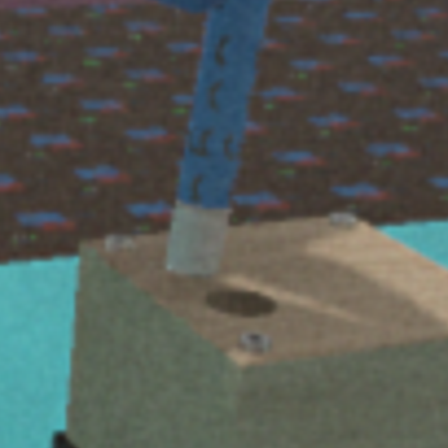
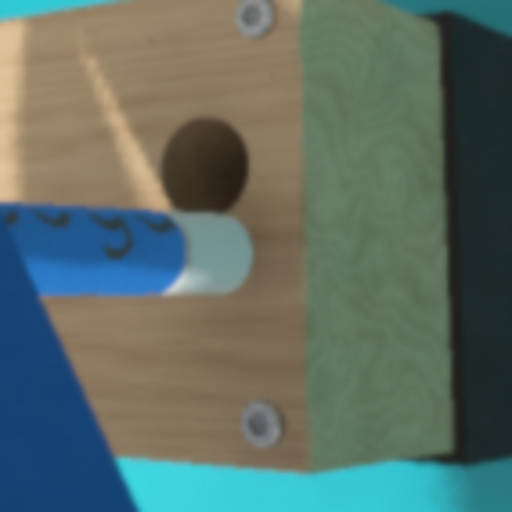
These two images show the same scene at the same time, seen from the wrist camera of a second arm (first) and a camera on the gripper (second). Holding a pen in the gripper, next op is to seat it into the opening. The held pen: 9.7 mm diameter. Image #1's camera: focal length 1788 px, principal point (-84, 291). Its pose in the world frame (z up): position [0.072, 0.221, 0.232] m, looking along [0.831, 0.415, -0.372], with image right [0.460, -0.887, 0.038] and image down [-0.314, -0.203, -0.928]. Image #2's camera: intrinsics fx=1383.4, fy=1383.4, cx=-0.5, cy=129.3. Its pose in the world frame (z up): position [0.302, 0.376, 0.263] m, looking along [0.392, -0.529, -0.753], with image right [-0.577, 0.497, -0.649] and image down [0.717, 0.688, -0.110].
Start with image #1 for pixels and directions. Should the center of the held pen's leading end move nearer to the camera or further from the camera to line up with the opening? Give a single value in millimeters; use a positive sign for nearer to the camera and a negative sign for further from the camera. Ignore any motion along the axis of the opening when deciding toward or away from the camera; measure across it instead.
+7
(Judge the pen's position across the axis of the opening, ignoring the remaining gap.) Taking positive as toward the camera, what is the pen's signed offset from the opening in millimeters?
-7 mm
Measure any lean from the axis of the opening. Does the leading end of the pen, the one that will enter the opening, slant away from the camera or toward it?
toward
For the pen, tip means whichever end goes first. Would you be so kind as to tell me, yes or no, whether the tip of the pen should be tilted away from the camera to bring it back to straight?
Yes
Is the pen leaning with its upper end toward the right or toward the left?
Its upper end is leaning toward the right.
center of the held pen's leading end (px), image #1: (190, 271)
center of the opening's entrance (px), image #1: (240, 302)
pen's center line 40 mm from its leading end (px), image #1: (230, 54)
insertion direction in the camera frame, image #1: [-0.04, 0.93, 0.37]
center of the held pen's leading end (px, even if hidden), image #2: (224, 253)
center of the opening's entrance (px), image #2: (203, 168)
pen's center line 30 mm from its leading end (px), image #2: (51, 249)
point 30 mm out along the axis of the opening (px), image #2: (55, 143)
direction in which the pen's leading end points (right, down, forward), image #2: [0.72, 0.08, 0.69]
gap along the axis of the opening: 2 mm
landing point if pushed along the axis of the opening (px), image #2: (233, 254)
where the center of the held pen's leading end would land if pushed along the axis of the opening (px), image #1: (189, 282)
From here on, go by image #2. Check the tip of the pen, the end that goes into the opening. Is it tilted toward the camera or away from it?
Toward the camera
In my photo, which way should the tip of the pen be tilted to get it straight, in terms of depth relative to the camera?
Away from the camera
